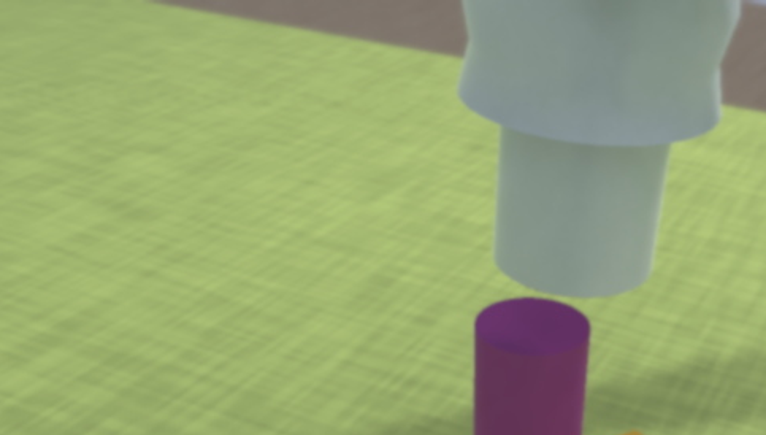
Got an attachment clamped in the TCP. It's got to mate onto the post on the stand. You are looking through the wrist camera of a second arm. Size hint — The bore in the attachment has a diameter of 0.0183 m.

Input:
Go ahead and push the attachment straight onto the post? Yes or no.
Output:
No. Shift the attachment 0.53 cm to the left and 0.16 cm away from the viewer. Then push it straight on.

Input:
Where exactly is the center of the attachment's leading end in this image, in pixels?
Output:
(572, 260)

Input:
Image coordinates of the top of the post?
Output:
(532, 324)

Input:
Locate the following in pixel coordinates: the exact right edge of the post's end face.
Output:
(590, 328)

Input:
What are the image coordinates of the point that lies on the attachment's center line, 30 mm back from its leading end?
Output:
(594, 49)

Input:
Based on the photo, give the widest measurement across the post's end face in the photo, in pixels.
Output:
116 px

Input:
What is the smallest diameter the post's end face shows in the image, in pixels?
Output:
58 px

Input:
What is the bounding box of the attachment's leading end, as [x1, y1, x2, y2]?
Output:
[492, 225, 651, 299]

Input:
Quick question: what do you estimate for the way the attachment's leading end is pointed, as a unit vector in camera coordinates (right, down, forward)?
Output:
[-0.09, 0.82, 0.56]

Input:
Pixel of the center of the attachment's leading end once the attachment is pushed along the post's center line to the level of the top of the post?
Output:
(567, 332)
